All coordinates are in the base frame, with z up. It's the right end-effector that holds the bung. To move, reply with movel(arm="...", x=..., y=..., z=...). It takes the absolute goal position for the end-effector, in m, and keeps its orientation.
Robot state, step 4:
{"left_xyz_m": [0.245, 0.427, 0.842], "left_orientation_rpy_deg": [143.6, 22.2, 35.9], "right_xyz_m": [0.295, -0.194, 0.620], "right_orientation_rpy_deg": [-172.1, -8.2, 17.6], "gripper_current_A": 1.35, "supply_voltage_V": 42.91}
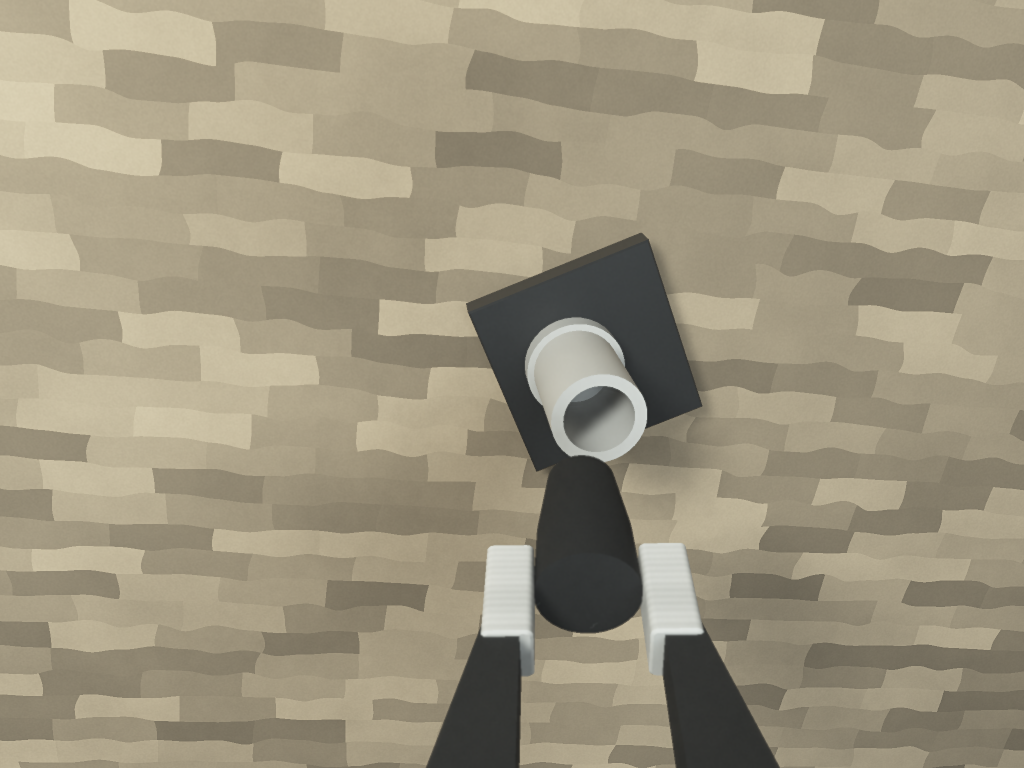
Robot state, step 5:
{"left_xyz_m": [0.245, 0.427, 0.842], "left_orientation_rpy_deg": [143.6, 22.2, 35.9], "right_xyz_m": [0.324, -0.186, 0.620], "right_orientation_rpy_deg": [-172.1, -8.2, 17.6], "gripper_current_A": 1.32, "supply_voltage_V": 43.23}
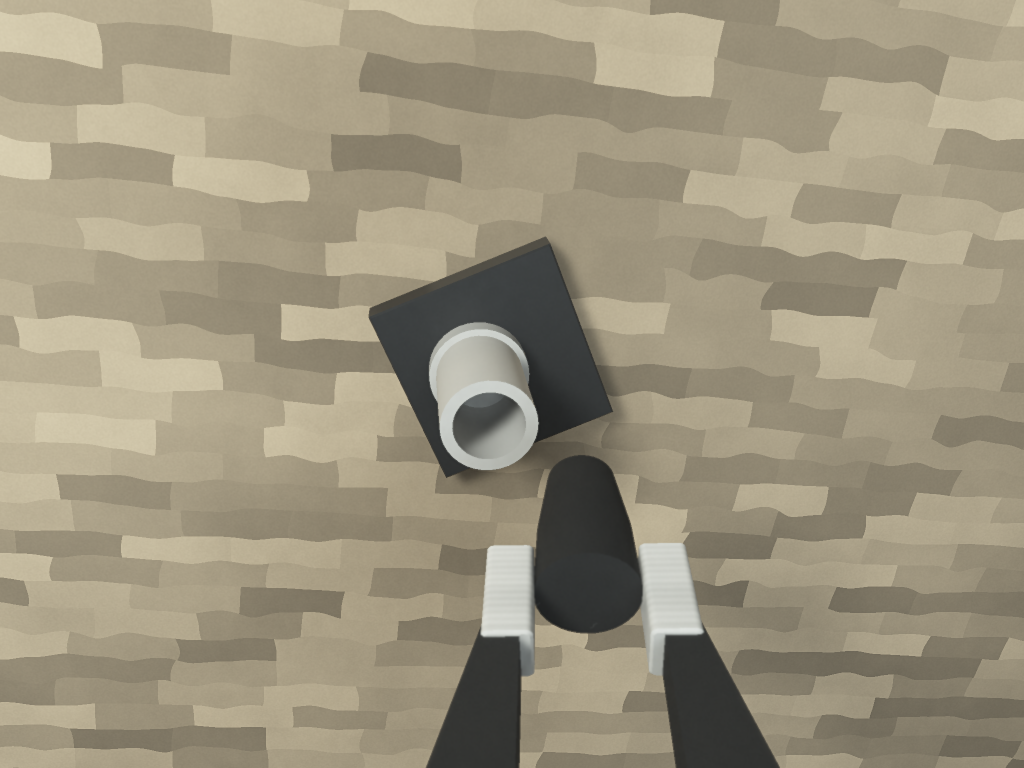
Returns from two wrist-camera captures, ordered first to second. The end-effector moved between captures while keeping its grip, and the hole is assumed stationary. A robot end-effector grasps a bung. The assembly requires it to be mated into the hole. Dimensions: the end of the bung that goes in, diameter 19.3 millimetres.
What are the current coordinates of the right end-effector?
[0.324, -0.186, 0.620]
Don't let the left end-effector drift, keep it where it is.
movel(arm="left", x=0.245, y=0.427, z=0.842)
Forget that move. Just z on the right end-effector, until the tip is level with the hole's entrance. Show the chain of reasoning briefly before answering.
Now at [0.324, -0.186, 0.620]
Move by [0.000, 0.000, -0.043]
x: 0.324 + 0.000 = 0.324
y: -0.186 + 0.000 = -0.186
z: 0.620 - 0.043 = 0.577
Answer: movel(arm="right", x=0.324, y=-0.186, z=0.577)
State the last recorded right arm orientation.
[-172.1, -8.2, 17.6]
